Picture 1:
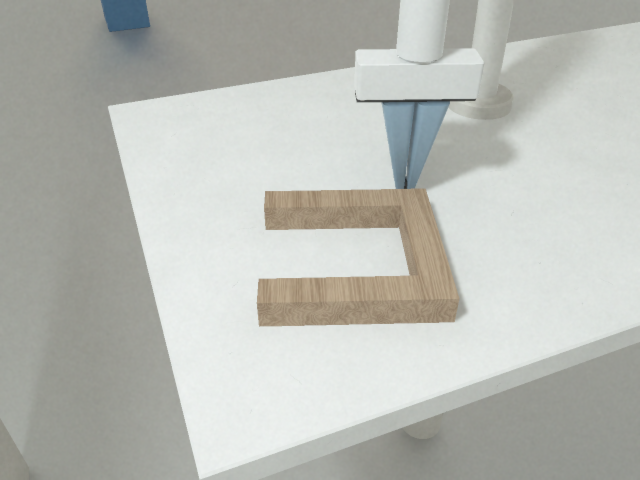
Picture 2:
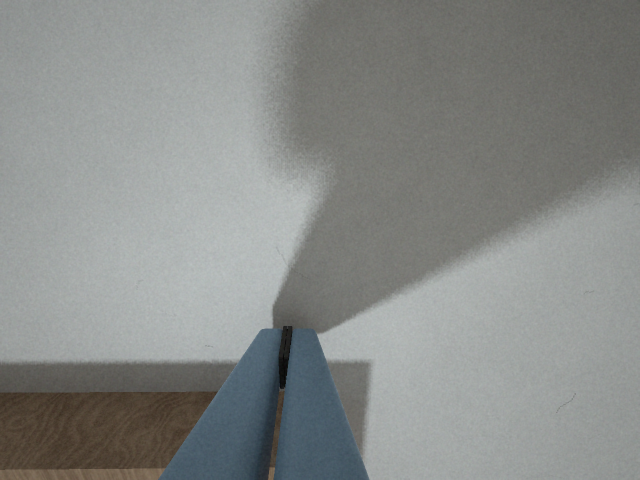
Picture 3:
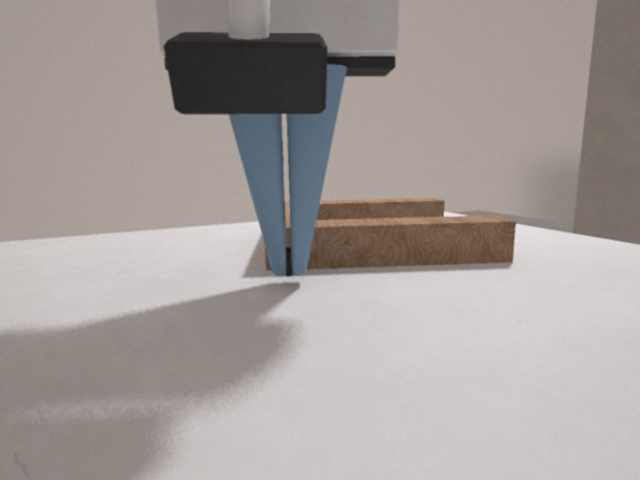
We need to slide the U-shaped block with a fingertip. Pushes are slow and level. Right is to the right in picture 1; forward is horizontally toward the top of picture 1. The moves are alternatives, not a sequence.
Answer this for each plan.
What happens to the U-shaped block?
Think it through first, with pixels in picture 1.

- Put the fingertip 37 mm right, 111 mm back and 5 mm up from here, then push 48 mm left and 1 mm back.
Center of mass: [368, 250]
Path: [456, 251] to [405, 252]
The line of the push goes through the center of mass.
That leaves almost no lever to turn it.
Answer: It slides along with almost no turn.

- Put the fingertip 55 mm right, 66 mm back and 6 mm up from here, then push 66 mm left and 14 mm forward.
Center of mass: [368, 250]
Path: [466, 222] to [400, 214]
Looking along the push, its line passes 67 mm right of the center of mass.
Pushing on the right turns it counterclockwise.
Answer: It slides, and turns counterclockwise by about 15° (seen from above).

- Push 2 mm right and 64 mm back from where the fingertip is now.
Center of mass: [368, 250]
Path: [404, 190] to [413, 225]
Looking along the push, its line passes 51 mm left of the center of mass.
Pushing on the left turns it clockwise.
Answer: It slides, and turns clockwise by about 10° (seen from above).

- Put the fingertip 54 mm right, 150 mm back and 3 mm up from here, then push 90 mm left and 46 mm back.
Center of mass: [368, 250]
Path: [482, 280] to [388, 317]
Looking along the push, its line passes 79 mm left of the center of mass.
Pushing on the left turns it clockwise.
Answer: It slides, and turns clockwise by about 25° (seen from above).

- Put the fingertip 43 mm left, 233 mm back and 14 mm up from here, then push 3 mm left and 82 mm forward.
Center of mass: [368, 250]
Path: [384, 341] to [373, 271]
Looking along the push, its line passes 1 mm right of the center of mass.
That leaves almost no lever to turn it.
Answer: It slides along with almost no turn.

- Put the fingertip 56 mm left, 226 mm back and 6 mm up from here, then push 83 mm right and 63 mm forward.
Center of mass: [368, 250]
Path: [367, 342] to [456, 288]
Looking along the push, its line passes 85 mm right of the center of mass.
Pushing on the right turns it counterclockwise.
Answer: It slides, and turns counterclockwise by about 15° (seen from above).

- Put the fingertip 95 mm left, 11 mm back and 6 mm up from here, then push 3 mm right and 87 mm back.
Center of mass: [368, 250]
Path: [318, 191] to [321, 241]
Looking along the push, its line passes 44 mm right of the center of mass.
Pushing on the right turns it counterclockwise.
Answer: It slides, and turns counterclockwise by about 15° (seen from above).

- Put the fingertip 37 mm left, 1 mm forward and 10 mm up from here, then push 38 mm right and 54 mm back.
Center of mass: [368, 250]
Path: [371, 182] to [412, 211]
Looking along the push, its line passes 75 mm left of the center of mass.
Pushing on the left turns it clockwise.
Answer: It slides, and turns clockwise by about 10° (seen from above).
